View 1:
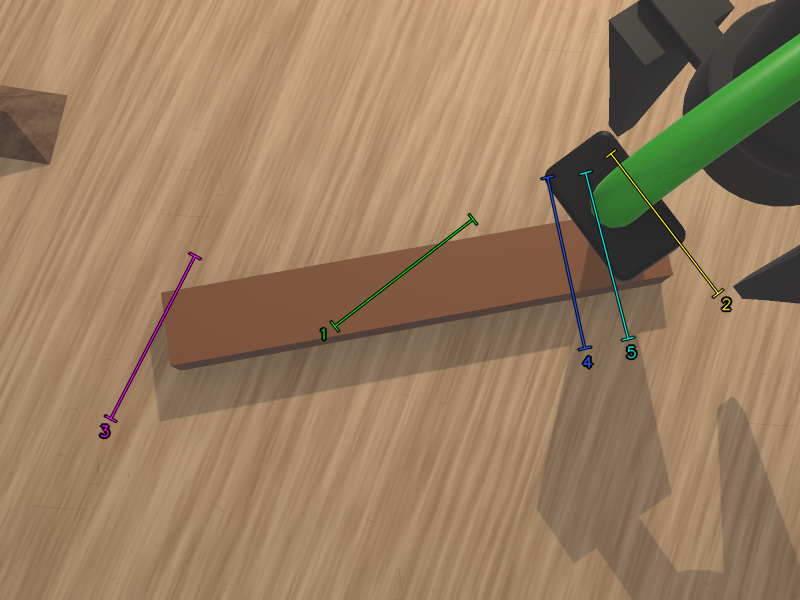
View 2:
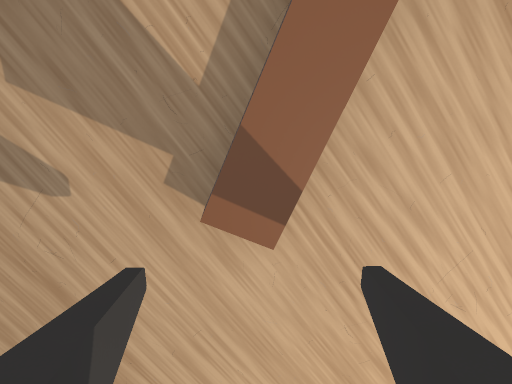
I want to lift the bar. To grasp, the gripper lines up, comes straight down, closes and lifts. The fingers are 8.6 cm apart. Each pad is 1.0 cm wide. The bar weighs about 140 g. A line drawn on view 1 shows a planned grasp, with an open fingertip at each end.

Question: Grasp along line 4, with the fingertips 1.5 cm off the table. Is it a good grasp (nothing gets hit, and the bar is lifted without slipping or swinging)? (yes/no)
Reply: yes
